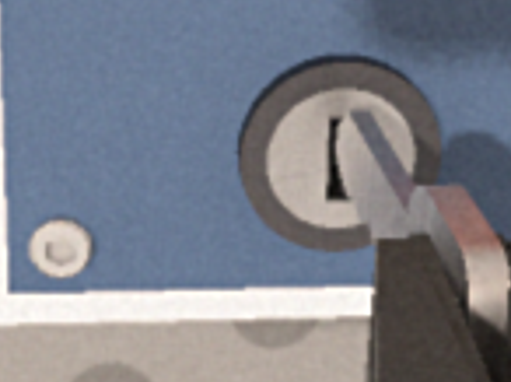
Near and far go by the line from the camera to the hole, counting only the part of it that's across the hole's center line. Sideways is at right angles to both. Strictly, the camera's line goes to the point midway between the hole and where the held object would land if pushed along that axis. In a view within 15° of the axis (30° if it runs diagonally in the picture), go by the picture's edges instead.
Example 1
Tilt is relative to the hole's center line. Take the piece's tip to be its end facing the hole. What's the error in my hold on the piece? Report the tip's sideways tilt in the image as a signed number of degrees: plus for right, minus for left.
-3°
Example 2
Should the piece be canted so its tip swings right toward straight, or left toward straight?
Right
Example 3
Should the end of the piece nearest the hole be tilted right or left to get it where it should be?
right
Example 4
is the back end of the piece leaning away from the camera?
yes
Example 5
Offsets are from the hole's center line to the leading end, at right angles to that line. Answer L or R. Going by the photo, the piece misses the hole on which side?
R
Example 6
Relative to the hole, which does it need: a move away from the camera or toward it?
away
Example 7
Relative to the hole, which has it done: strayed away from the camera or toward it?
toward
